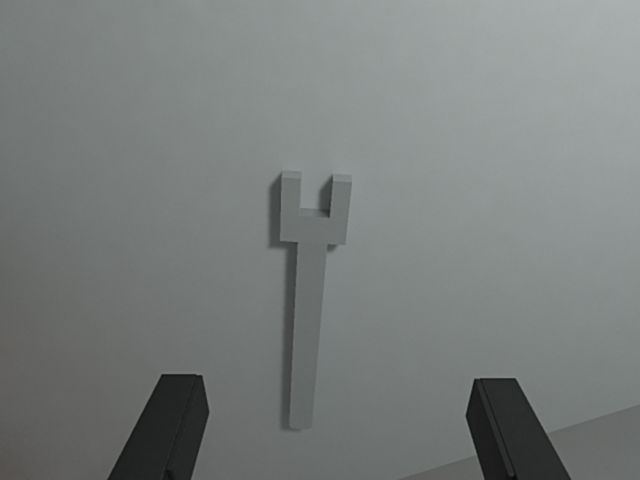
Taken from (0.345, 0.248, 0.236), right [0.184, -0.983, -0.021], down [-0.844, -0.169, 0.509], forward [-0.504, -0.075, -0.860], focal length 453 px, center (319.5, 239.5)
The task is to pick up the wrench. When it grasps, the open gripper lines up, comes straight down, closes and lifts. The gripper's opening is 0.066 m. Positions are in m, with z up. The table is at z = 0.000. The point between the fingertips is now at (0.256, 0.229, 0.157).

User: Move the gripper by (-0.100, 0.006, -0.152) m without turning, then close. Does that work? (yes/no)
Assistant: yes

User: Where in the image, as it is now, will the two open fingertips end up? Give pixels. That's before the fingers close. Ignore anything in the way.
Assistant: (243, 308) and (344, 309)

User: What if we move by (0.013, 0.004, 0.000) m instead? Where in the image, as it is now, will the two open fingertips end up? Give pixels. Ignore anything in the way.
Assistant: (192, 355) and (471, 358)

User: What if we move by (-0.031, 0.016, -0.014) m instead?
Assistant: (159, 414) and (371, 418)
